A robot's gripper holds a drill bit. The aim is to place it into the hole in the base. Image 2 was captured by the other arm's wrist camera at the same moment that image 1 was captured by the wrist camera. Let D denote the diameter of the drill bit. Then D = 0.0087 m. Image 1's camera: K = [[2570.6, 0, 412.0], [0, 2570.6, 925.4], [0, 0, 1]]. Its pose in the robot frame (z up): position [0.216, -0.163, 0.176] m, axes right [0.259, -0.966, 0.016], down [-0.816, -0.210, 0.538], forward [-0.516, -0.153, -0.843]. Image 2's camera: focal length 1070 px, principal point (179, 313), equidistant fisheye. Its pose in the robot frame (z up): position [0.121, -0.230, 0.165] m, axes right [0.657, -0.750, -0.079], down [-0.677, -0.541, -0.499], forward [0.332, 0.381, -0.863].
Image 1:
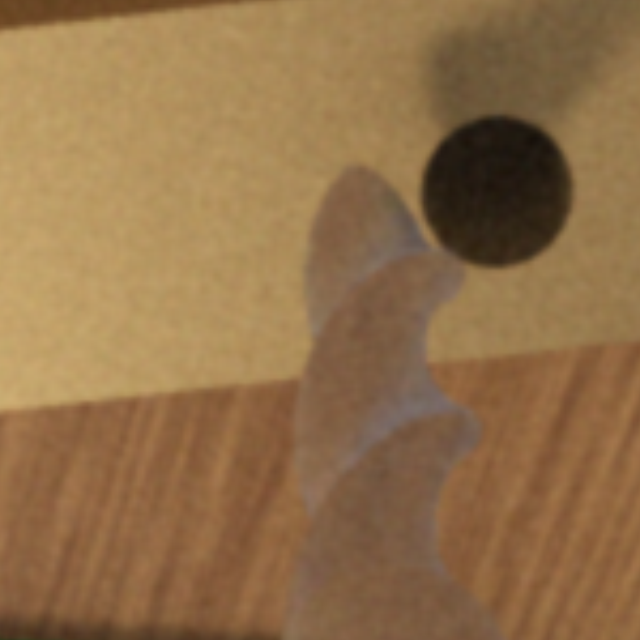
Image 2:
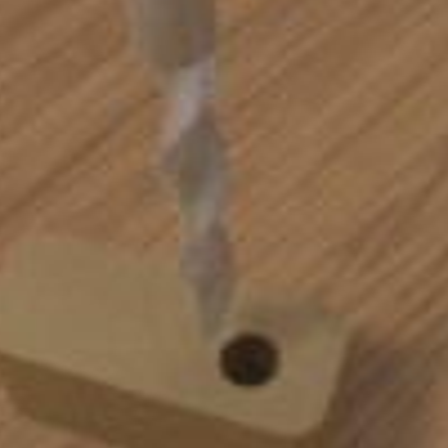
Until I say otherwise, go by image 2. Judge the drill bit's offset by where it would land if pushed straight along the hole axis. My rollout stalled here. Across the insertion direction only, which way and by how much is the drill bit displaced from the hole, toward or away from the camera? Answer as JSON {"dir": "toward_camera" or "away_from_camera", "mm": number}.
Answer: {"dir": "away_from_camera", "mm": 3.7}
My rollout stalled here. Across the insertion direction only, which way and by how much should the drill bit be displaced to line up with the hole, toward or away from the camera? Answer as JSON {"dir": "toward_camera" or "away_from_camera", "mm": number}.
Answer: {"dir": "toward_camera", "mm": 3.7}
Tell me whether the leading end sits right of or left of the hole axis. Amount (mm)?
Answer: Left, 5.6 mm
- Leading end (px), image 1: (384, 234)
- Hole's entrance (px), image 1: (497, 193)
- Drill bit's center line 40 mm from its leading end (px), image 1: (390, 527)
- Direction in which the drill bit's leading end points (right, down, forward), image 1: [-0.02, -0.54, 0.84]
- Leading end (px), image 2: (206, 308)
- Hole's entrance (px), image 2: (249, 360)
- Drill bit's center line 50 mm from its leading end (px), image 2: (177, 61)
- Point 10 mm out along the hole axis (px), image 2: (248, 326)
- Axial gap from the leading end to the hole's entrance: 9.5 mm
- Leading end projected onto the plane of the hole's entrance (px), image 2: (209, 341)
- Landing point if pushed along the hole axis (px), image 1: (382, 184)
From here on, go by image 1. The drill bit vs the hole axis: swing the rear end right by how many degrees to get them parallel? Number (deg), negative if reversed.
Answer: 0
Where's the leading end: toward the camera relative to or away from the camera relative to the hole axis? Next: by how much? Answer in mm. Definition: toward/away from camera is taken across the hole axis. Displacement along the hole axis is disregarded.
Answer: Toward, 1.2 mm
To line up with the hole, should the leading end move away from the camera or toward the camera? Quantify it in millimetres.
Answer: Away, 1.2 mm
